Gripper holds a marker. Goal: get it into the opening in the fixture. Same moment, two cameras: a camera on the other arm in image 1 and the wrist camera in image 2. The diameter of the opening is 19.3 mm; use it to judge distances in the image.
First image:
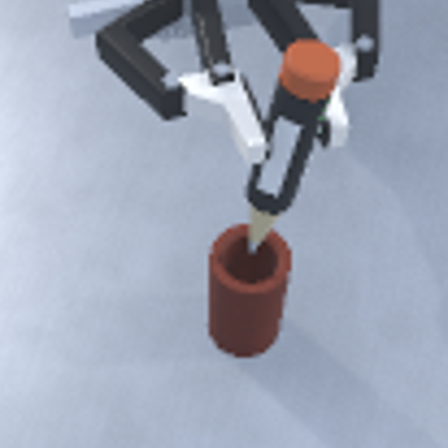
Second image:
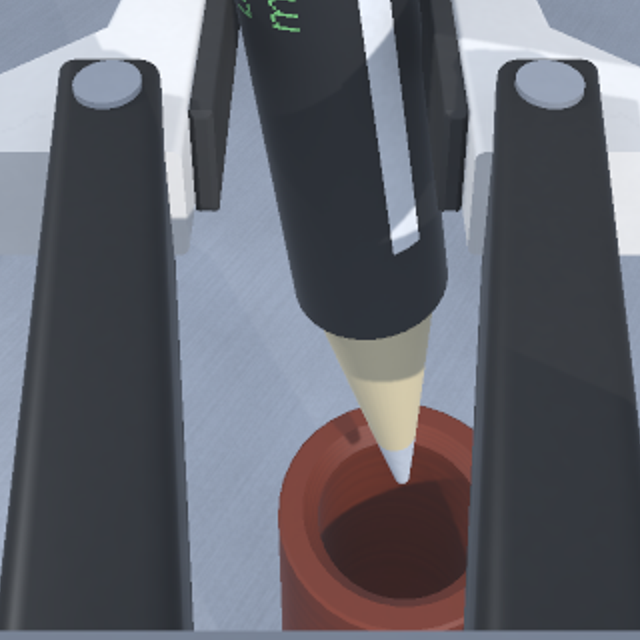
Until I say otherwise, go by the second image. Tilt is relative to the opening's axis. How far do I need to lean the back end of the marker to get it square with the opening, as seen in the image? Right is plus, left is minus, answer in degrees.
7.2°
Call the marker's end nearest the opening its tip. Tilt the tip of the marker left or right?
Left
